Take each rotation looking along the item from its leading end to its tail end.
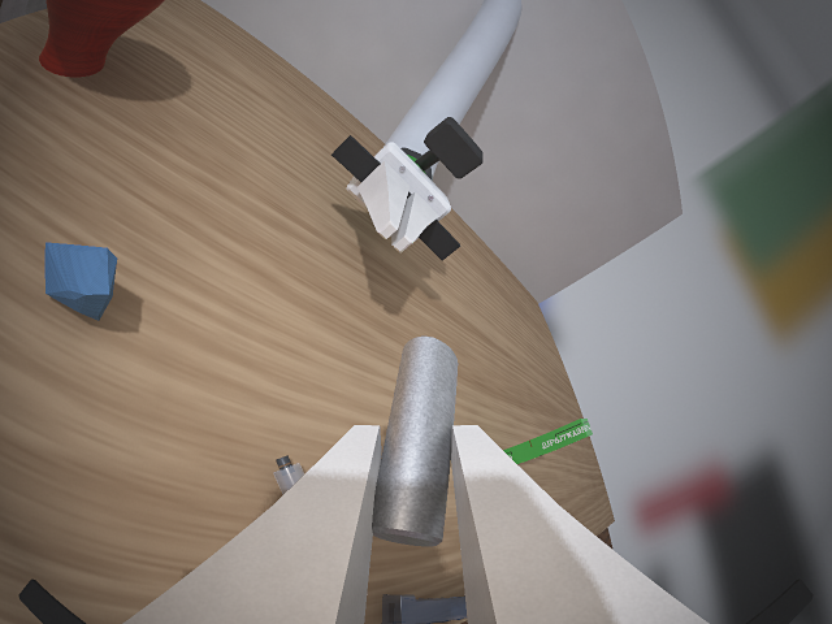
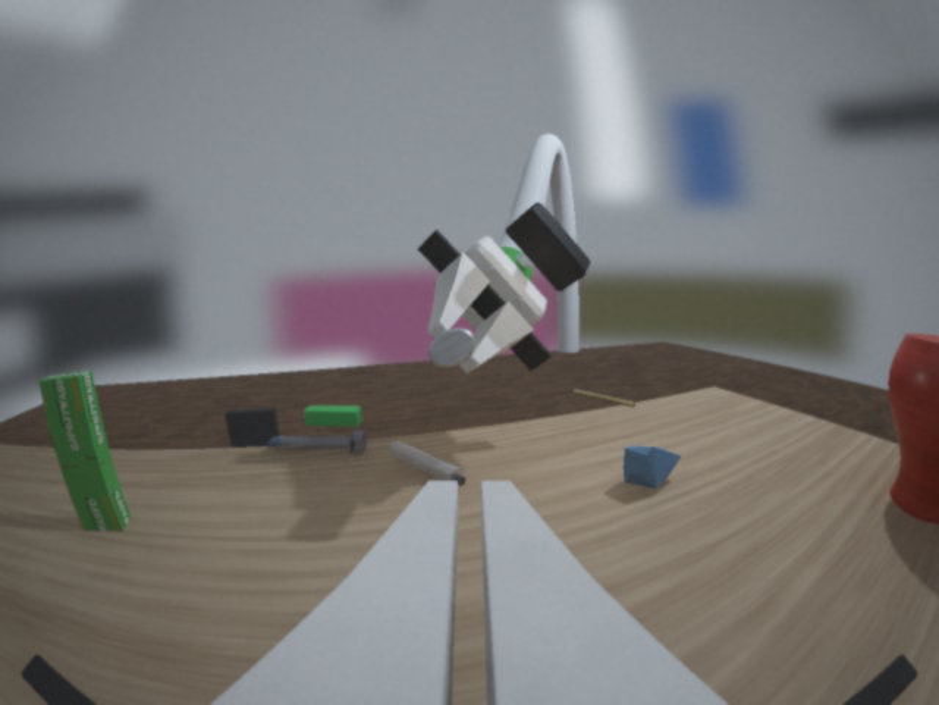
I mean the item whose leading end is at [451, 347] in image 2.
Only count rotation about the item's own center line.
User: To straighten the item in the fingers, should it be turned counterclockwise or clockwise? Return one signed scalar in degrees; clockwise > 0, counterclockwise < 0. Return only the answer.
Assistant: -15
